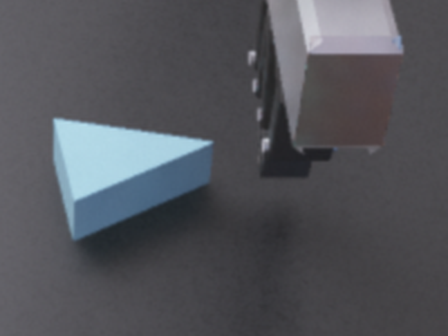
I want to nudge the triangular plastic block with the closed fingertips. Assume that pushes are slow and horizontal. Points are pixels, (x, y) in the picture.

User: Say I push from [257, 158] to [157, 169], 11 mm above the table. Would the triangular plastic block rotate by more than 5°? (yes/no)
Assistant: no
